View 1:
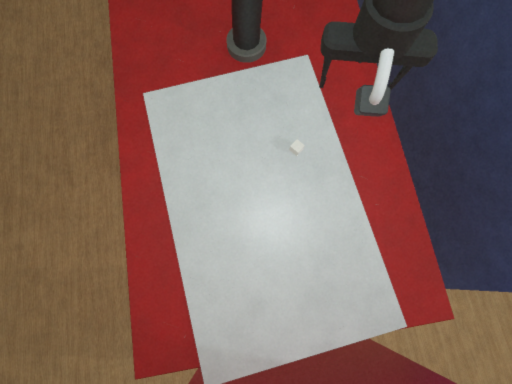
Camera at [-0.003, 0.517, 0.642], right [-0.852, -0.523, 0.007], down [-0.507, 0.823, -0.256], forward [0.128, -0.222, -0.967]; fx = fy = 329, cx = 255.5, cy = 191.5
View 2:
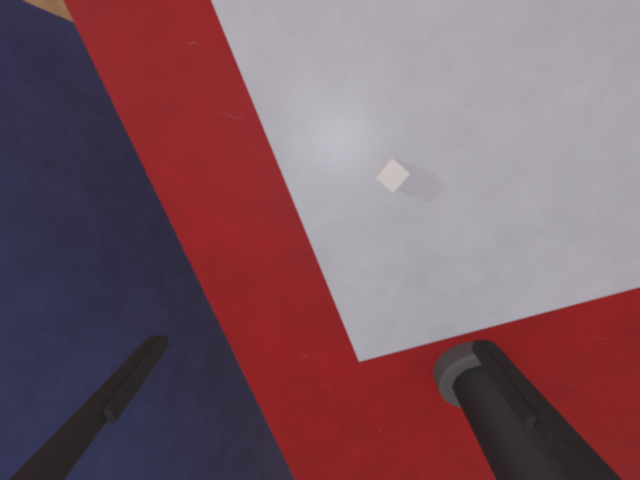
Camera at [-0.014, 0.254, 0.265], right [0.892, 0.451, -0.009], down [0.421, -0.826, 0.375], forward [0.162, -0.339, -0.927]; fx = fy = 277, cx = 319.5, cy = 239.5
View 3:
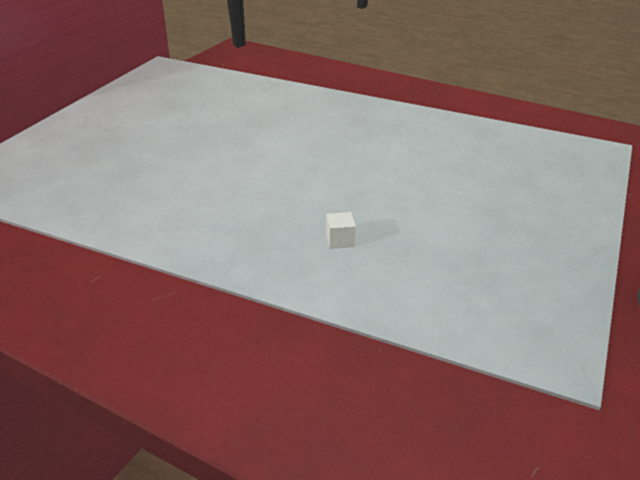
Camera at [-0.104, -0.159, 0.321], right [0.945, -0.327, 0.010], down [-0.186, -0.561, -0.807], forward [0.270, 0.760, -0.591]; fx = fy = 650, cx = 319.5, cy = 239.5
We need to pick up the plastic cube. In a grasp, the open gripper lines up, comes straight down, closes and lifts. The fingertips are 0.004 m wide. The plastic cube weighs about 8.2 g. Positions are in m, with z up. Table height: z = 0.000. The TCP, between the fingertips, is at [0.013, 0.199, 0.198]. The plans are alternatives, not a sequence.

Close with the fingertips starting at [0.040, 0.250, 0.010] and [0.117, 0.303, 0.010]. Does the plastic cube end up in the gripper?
No

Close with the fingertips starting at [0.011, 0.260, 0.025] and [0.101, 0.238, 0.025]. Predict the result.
The fingers miss it, and close on air.

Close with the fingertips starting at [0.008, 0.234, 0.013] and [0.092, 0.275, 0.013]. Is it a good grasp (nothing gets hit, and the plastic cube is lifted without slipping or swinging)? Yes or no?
No

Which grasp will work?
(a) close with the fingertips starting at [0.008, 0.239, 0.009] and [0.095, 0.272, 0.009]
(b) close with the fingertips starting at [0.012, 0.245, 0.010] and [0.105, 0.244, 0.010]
(b)

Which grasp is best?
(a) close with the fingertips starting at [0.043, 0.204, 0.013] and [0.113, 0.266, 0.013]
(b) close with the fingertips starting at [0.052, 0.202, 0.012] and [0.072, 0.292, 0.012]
(b)

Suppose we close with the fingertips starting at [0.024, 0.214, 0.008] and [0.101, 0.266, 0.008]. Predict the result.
It slips out as the fingers close.

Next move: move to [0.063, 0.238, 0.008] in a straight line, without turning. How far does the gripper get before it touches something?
All the way
